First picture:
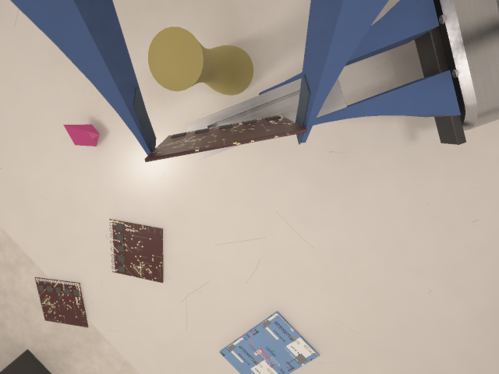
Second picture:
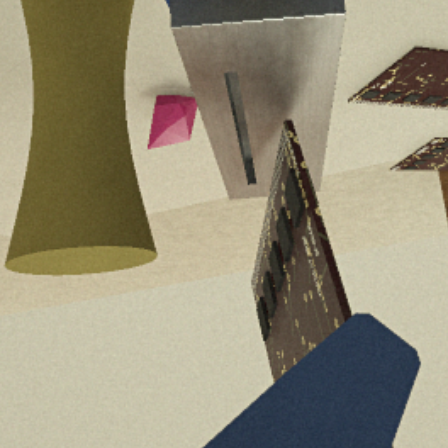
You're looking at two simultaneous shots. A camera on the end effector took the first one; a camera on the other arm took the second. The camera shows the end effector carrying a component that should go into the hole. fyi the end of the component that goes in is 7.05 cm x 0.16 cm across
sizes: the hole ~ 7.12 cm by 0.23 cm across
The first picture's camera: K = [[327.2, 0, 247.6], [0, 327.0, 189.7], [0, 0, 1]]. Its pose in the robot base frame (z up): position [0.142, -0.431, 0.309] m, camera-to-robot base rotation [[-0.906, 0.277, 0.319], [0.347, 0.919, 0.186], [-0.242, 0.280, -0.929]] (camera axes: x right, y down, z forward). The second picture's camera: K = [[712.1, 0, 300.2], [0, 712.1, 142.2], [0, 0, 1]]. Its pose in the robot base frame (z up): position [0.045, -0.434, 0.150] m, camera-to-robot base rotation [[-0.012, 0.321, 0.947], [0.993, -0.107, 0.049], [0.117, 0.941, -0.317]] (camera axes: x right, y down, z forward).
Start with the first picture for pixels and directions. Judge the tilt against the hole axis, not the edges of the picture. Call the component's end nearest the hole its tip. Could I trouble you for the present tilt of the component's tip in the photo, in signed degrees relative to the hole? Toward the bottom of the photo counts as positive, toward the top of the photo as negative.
-6°
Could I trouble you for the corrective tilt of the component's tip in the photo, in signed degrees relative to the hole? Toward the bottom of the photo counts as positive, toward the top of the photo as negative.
+6°
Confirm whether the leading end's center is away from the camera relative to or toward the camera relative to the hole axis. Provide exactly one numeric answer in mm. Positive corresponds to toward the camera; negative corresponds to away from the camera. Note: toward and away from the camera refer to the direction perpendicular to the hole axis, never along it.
-18.8
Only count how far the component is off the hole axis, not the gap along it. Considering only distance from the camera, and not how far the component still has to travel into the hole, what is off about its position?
It is too far from the camera
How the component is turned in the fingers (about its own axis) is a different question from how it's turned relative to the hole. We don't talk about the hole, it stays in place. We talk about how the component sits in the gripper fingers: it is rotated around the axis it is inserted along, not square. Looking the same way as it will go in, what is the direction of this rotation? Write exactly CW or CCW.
CCW
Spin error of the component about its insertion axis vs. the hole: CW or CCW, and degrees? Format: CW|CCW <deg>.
CW 11
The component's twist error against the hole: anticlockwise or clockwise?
The twist error is clockwise.
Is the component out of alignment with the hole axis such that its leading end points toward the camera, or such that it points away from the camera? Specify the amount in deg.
away, 18°
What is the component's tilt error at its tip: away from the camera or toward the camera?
The tip is off by 18° away from the camera.
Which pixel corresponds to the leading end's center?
x=224, y=126
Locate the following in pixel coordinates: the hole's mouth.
x=256, y=108
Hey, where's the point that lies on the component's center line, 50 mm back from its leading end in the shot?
x=225, y=138
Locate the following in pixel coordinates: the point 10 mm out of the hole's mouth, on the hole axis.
x=252, y=109
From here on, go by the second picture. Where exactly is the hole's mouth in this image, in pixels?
x=243, y=140
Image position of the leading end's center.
x=268, y=213
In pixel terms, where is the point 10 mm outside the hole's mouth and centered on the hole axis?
x=247, y=185
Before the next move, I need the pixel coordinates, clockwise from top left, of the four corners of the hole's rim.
x=223, y=74, x=237, y=73, x=256, y=183, x=247, y=183
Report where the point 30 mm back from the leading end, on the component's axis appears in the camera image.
x=298, y=333
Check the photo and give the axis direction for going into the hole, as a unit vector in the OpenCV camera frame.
[-0.10, -0.94, 0.32]
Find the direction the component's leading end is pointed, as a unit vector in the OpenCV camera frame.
[-0.24, -0.79, 0.57]
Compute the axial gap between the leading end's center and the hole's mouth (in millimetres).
12.0 mm
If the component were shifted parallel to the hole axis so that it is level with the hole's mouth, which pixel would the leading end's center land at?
x=263, y=165
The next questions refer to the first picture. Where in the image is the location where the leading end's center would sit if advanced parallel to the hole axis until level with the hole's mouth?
x=230, y=124
